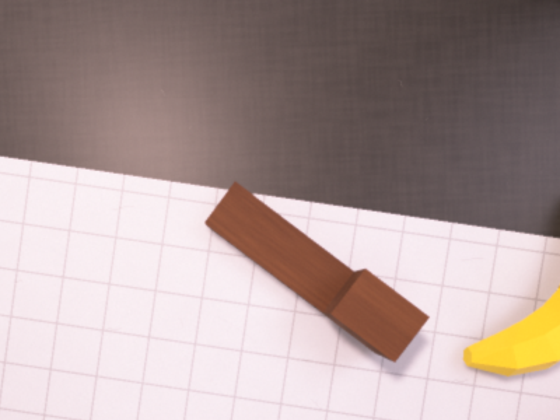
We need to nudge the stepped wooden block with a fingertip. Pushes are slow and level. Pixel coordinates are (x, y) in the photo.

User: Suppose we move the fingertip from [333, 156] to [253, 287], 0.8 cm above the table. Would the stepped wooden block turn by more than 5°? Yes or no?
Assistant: Yes
